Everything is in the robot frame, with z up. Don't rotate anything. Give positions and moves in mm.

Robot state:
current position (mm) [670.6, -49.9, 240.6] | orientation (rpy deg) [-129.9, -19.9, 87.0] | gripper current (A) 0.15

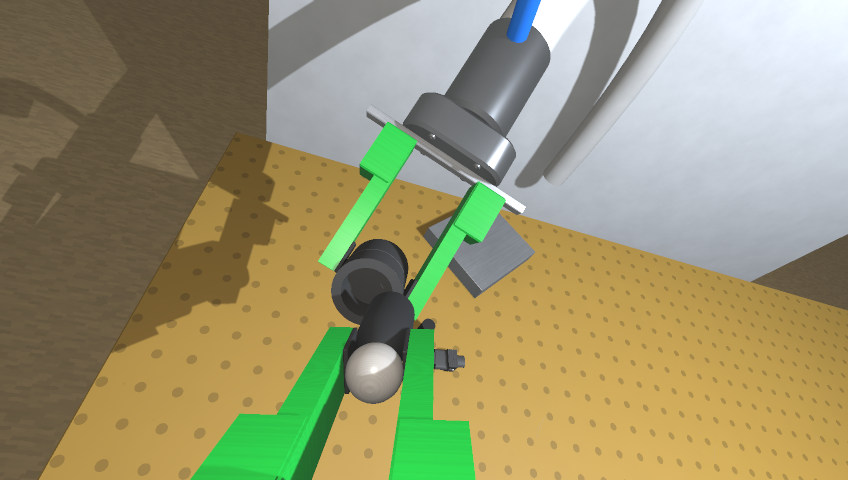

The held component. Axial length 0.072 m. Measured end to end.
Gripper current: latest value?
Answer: 0.15 A
